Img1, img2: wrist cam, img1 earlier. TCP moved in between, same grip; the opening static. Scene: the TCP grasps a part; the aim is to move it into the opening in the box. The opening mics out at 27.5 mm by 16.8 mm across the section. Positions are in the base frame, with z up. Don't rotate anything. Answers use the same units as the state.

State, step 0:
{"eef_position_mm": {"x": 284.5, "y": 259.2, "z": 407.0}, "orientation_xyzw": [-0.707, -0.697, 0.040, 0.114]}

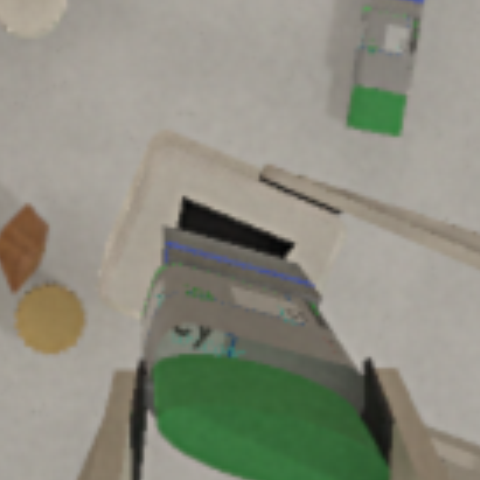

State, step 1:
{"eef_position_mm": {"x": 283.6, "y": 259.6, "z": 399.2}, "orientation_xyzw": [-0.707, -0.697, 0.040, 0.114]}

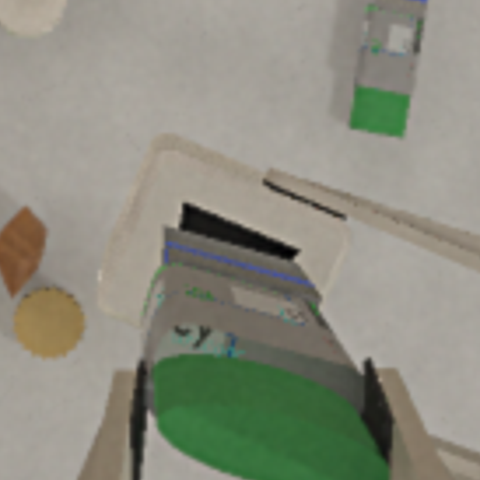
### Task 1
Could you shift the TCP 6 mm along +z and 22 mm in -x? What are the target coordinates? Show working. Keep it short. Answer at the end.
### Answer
Now at {"x": 283.6, "y": 259.6, "z": 399.2}
Move by {"x": -22.0, "y": 0.0, "z": 6.0}
x: 283.6 - 22.0 = 261.6
y: 259.6 + 0.0 = 259.6
z: 399.2 + 6.0 = 405.2
Final answer: {"x": 261.6, "y": 259.6, "z": 405.2}
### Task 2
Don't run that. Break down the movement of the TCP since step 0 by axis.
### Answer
{"x": -0.9, "y": 0.4, "z": -7.8}
